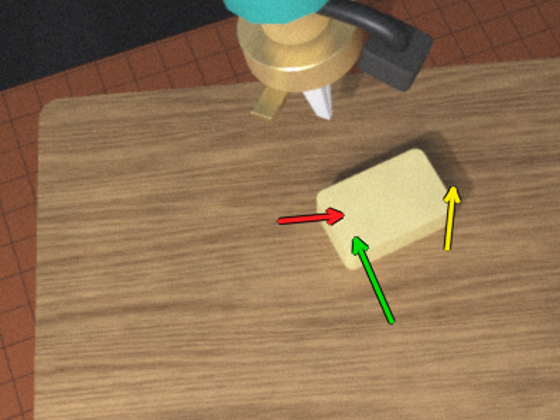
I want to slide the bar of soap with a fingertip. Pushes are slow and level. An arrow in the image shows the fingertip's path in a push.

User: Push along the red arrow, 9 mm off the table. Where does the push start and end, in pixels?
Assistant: From (280, 221) to (340, 215)

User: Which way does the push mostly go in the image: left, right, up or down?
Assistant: right

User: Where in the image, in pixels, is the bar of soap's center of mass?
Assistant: (384, 208)

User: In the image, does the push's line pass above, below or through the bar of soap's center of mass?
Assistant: Through it

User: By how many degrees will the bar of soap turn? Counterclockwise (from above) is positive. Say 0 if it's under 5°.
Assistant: 0
